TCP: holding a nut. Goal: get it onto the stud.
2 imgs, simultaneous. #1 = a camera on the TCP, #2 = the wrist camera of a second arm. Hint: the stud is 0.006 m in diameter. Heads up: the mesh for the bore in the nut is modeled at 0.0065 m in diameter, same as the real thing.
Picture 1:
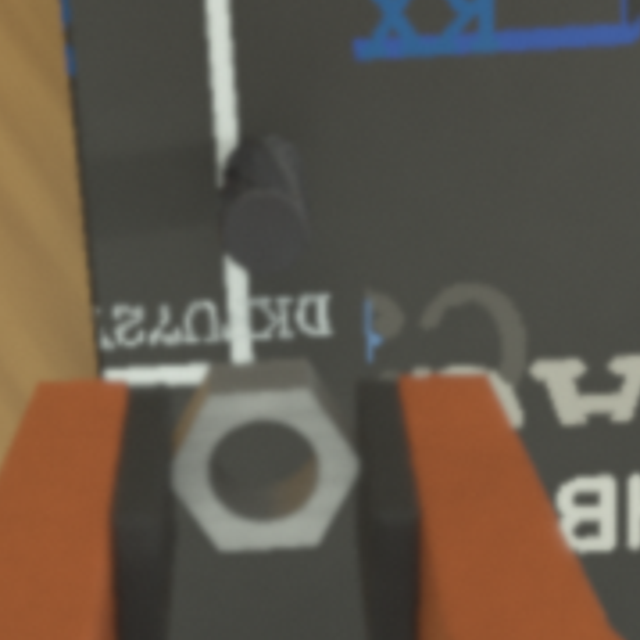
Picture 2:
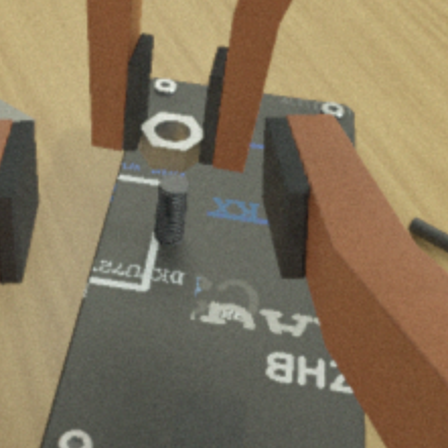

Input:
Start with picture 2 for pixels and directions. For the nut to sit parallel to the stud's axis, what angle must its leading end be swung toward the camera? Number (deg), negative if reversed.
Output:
0

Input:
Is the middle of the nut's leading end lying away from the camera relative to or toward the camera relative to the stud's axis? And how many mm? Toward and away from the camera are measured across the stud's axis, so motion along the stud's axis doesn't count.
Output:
Toward, 8.2 mm

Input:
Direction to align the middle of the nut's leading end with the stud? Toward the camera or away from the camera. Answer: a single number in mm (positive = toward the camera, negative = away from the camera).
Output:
-8.2

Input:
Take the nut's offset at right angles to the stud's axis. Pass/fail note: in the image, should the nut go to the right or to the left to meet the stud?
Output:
To the right
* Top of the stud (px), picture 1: (264, 233)
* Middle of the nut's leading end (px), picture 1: (262, 435)
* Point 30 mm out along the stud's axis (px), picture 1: (267, 426)
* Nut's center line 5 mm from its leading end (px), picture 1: (263, 470)
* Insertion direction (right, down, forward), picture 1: [-0.03, -0.37, 0.93]
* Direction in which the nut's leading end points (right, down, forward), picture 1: [-0.03, -0.36, 0.93]
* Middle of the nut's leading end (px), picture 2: (170, 154)
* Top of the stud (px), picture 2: (174, 183)
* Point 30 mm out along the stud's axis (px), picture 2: (189, 44)
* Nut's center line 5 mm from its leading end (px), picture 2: (172, 131)
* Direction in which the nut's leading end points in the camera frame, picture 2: [-0.09, 0.83, 0.56]
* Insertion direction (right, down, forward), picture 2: [-0.08, 0.82, 0.56]
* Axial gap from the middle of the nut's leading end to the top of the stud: 12.6 mm
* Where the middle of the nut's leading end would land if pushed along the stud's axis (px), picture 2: (164, 211)
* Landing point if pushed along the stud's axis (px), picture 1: (261, 355)
